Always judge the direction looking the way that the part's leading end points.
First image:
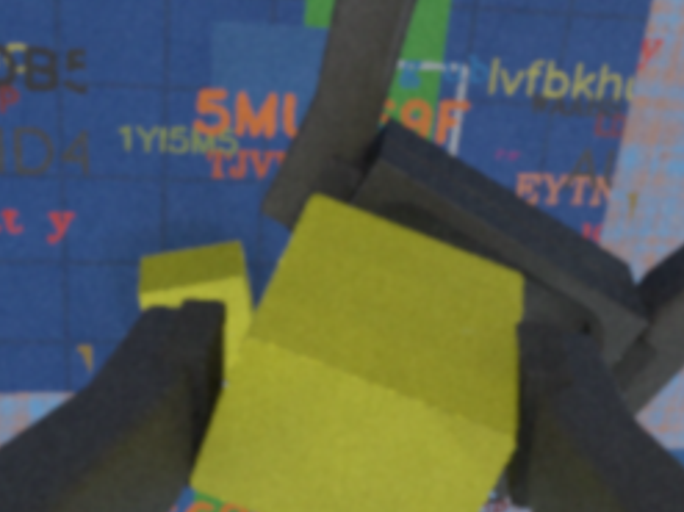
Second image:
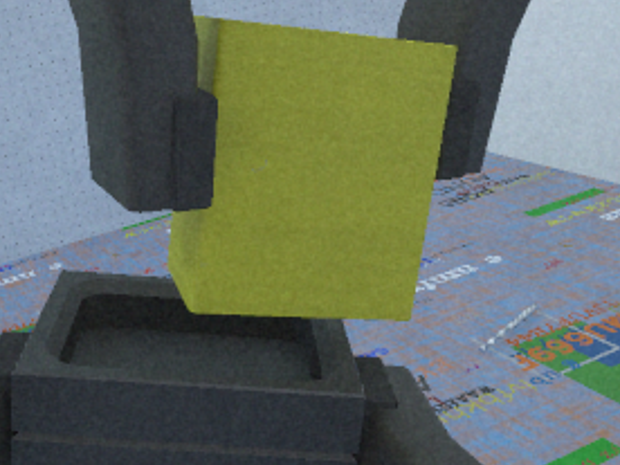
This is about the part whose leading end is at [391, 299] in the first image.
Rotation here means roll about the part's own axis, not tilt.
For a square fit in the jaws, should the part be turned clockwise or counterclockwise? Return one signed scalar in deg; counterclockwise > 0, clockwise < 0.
16
